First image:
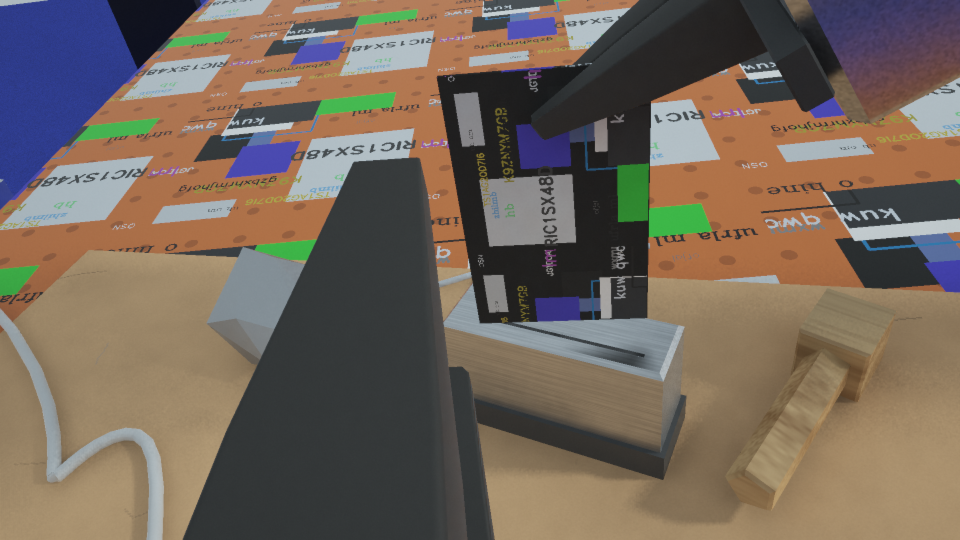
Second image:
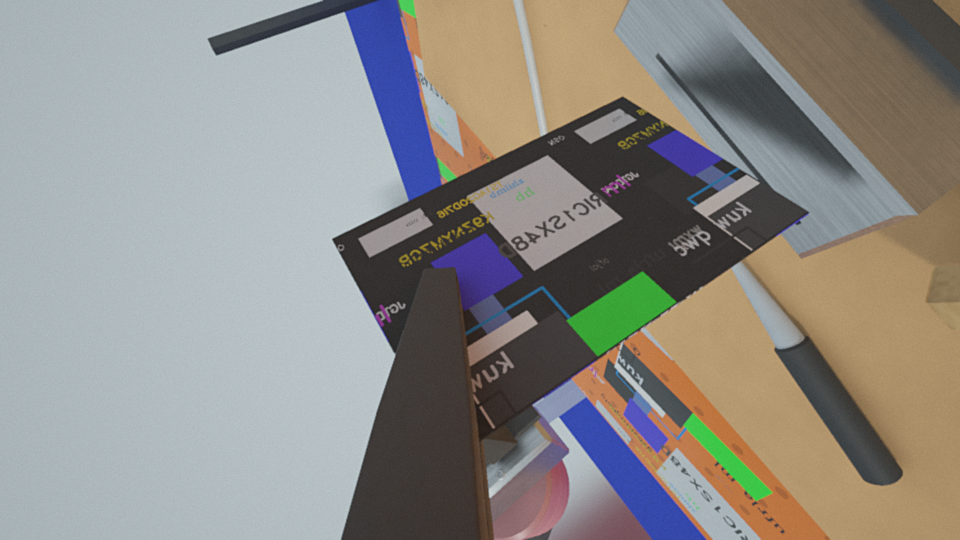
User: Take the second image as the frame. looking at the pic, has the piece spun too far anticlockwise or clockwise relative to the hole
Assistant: anticlockwise

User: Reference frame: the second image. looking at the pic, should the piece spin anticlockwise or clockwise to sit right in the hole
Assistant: clockwise

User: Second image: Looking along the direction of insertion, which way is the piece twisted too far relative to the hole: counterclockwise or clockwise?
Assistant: counterclockwise
